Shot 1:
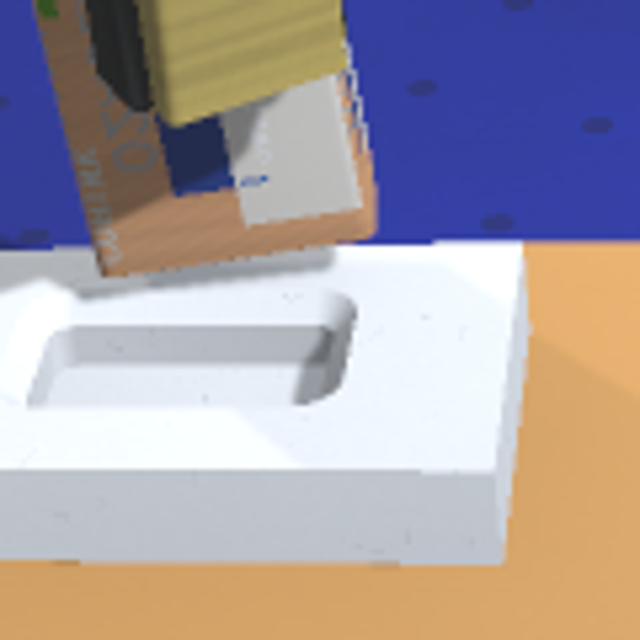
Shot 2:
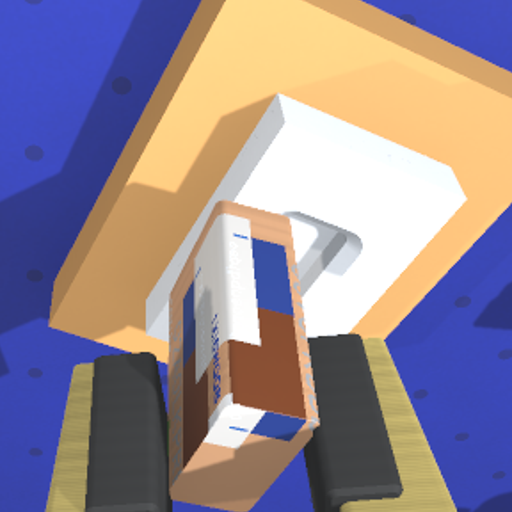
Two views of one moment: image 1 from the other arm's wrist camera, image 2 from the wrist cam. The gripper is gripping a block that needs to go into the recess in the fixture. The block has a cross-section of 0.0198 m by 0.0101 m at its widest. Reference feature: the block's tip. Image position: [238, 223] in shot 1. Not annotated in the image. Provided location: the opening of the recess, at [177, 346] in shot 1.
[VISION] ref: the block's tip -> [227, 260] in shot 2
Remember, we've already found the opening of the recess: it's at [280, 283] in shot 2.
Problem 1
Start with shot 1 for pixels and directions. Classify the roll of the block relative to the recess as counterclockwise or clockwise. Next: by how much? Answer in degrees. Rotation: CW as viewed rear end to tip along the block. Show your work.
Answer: Across its tip, its midline runs from [103, 243] to [375, 201]
Matched to the recess, that would run from [105, 234] to [374, 210]
So it's rolled about 7° counterclockwise
Final answer: 7° counterclockwise

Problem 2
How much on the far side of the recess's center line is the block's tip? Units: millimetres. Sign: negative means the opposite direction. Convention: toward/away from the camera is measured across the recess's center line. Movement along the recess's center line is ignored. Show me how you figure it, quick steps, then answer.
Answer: Shot 1: tip at [238, 223], recess at [177, 346]
Shot 2: tip at [227, 260], recess at [280, 283]
Let g be the gap along the axis, d the offset away from shot 1's camera, and s the offset to the right in shot 1
s ≈ 5.4 mm
In shot 1 it looks 8.1 mm out along the axis: 0.84 g + 0.54 d - 0.01 s = 8.1
In shot 2 it looks -6.3 mm across the axis (right is positive): -0.9 d + 0.43 s = -6.3
Solving: g = 3.5 mm, d = 9.6 mm
Final answer: 9.6

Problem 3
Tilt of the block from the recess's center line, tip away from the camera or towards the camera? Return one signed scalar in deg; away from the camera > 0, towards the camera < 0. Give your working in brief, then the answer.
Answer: If it were straight, the block would be seen about 59° from end-on
It's seen about 60° from end-on
Its rear end leans 60 - 59 = 1° away from the camera, so its tip points towards the camera
Final answer: -1

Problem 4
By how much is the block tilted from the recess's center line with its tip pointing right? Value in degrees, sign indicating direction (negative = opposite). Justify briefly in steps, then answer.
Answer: Tip at [238, 223]
10 mm back along its center line: [210, 101]
If it were straight, that would be at [222, 100]
The difference has a component of 11.7 px left
At about 14.3 px/mm, that's 11.7 / 14.3 = 0.8 mm
Its rear end leans asin(0.8 / 10) = 5° that way, so its tip points right
Final answer: 5

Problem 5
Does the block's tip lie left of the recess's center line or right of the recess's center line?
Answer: right

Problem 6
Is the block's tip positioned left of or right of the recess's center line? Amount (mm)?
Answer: 5.4 mm right

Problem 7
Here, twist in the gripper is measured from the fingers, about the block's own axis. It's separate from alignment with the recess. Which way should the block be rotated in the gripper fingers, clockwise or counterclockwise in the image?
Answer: Counterclockwise

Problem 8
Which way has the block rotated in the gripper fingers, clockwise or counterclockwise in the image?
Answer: Clockwise

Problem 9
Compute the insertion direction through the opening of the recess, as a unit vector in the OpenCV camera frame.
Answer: [0.13, 0.89, 0.45]

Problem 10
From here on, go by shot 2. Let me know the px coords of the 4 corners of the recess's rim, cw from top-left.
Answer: [285, 218], [353, 244], [276, 339], [212, 318]

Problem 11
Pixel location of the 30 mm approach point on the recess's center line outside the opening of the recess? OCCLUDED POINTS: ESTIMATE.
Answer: [314, 463]

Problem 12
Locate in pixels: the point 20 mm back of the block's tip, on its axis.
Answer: [234, 384]

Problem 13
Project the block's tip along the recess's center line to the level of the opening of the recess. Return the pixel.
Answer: [225, 243]

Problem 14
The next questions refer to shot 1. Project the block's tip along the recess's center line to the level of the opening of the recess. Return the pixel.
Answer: [243, 264]
